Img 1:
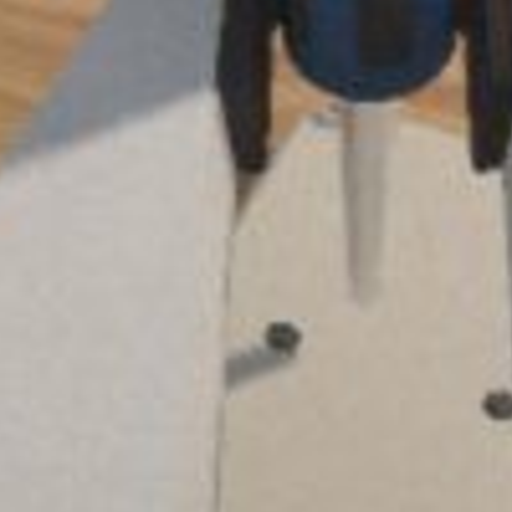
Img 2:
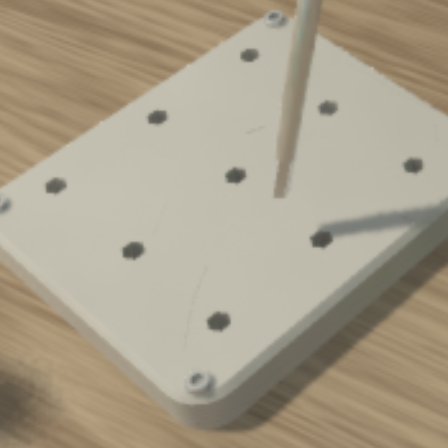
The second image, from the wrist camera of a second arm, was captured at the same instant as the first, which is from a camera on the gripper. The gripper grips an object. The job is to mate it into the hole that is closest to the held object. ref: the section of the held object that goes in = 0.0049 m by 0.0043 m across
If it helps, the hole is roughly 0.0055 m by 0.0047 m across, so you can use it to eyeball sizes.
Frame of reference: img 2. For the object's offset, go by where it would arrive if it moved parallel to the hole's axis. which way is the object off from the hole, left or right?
left

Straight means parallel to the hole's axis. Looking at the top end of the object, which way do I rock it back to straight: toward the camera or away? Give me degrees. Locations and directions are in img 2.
Toward the camera, 9.8°

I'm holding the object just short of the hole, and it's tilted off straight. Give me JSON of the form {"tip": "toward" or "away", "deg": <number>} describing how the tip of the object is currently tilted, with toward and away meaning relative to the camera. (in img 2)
{"tip": "toward", "deg": 9.8}

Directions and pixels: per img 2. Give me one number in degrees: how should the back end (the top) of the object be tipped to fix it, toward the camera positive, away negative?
+9.8°

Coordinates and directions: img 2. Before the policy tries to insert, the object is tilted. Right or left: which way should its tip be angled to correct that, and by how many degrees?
Right, 16.1 degrees

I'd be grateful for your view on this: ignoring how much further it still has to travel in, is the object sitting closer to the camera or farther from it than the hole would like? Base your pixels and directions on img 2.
farther

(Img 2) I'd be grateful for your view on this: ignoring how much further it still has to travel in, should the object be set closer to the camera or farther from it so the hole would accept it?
closer

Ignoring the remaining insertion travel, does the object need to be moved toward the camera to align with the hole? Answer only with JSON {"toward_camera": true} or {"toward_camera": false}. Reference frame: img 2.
{"toward_camera": true}
